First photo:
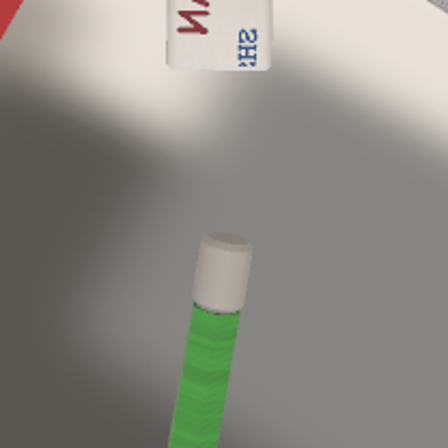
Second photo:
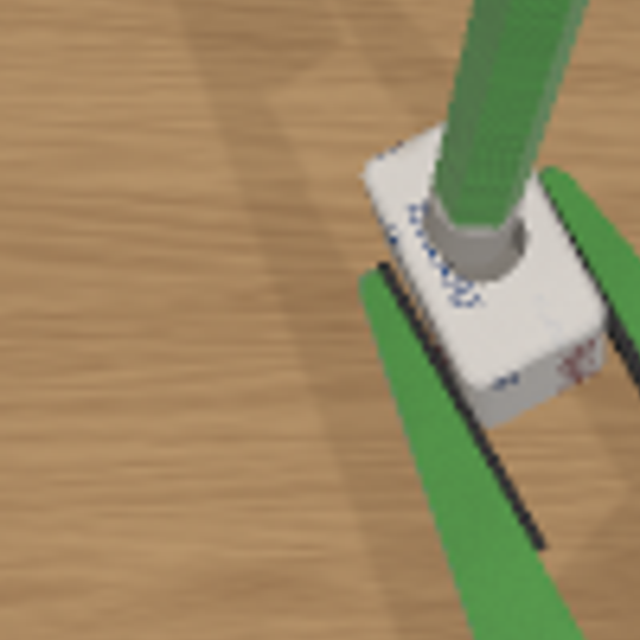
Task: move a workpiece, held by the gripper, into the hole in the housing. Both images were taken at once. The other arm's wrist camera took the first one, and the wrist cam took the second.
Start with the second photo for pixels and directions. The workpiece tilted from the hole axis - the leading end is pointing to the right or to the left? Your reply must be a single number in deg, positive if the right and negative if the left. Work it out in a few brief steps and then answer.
Leading end at (467, 225)
50 mm back along its center line: (520, 38)
If it were straight, that would be at (436, 77)
The difference has a component of 82.5 px to the right
At about 12.0 px/mm, that's 82.5 / 12.0 = 6.9 mm
Its back end leans asin(6.9 / 50) = 8° that way, so its leading end points to the left
Answer: -8
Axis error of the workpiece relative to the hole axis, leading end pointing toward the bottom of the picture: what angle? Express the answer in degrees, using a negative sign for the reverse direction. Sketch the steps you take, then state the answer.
Leading end at (467, 225)
50 mm back along its center line: (520, 38)
If it were straight, that would be at (436, 77)
The difference has a component of 40.4 px toward the top of the picture
At about 11.48 px/mm, that's 40.4 / 11.48 = 3.5 mm
Its back end leans asin(3.5 / 50) = 4° that way, so its leading end points toward the bottom of the picture
Answer: 4
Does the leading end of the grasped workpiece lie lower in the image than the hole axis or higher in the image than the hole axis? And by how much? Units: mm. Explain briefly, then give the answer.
Leading end at (467, 225), hole at (482, 238)
Gap along the axis ≈ 30.0 mm
Pushed straight in, it lands at (481, 291)
Its miss has a component of 52.6 px toward the bottom of the picture
Scale that way ≈ 8.72 px/mm
Offset = 52.6 / 8.72 = 6.0 mm
Answer: 6.0 mm lower
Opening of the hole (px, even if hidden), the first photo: (214, 65)
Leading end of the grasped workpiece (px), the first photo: (228, 238)
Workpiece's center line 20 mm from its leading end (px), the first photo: (208, 353)
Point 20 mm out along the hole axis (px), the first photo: (212, 174)
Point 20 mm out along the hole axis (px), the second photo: (473, 193)
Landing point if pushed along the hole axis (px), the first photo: (231, 67)
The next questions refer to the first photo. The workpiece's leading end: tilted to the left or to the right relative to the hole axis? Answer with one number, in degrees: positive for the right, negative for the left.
9
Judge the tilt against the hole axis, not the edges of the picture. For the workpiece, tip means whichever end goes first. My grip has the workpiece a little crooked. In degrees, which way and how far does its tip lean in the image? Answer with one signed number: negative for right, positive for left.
-9°
